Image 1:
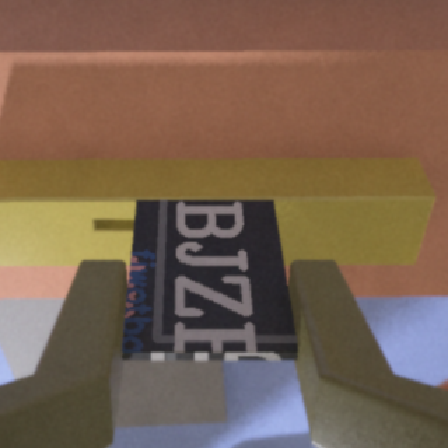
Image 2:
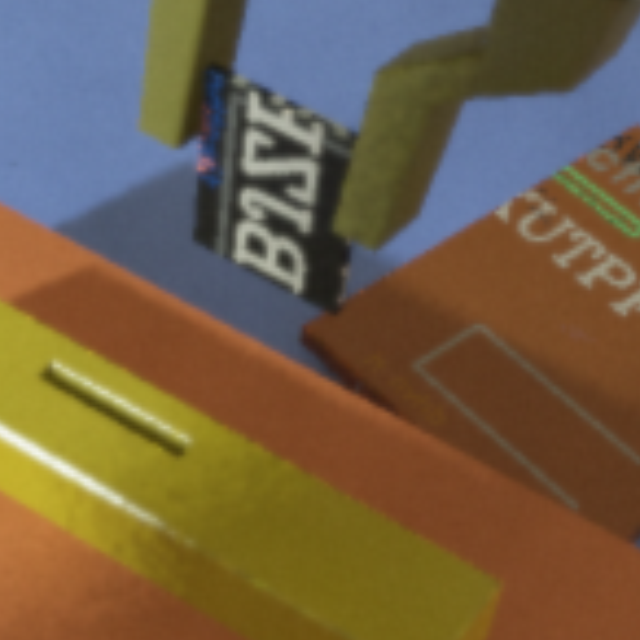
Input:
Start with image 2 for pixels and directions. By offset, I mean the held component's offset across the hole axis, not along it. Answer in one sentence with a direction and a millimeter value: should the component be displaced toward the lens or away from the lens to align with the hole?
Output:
It should be displaced 12.1 mm toward the lens.

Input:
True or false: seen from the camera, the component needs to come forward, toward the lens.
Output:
True

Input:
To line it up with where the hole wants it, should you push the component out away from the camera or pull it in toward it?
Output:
Pull in

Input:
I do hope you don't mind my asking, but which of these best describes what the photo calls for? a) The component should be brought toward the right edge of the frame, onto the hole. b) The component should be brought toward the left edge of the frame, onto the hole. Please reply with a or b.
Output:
b
